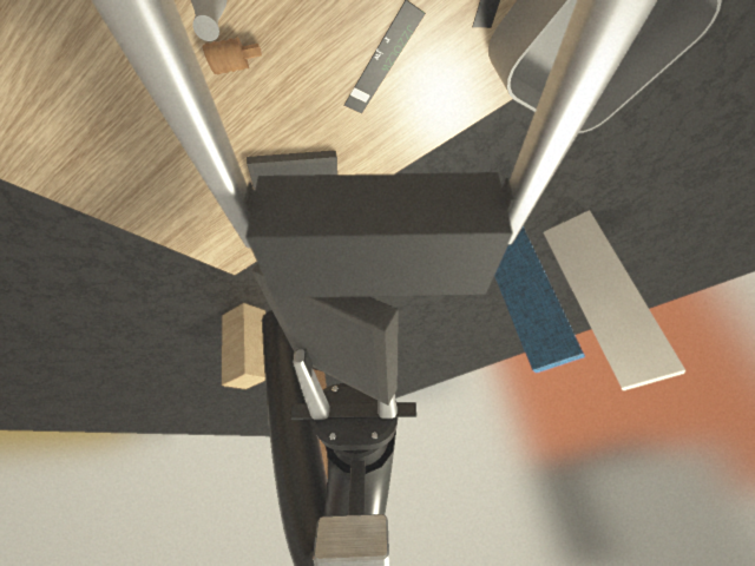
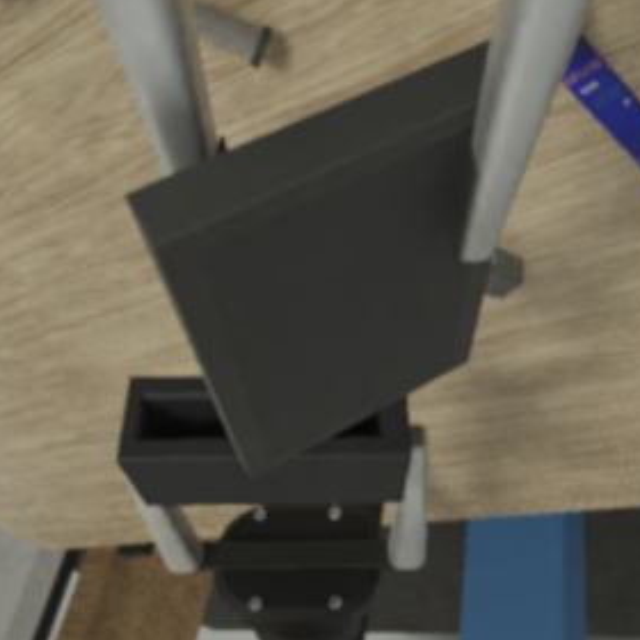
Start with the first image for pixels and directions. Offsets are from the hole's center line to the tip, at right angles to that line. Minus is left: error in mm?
-25.1 mm

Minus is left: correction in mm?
25.1 mm

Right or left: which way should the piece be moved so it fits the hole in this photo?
right

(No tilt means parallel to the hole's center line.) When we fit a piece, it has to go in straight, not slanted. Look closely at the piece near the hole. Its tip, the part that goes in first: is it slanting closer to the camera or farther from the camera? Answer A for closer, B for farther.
B

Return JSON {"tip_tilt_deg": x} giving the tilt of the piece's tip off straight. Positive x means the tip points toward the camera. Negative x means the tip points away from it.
{"tip_tilt_deg": -2}

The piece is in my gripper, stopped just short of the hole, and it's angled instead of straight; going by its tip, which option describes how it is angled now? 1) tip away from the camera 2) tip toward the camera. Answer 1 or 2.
1
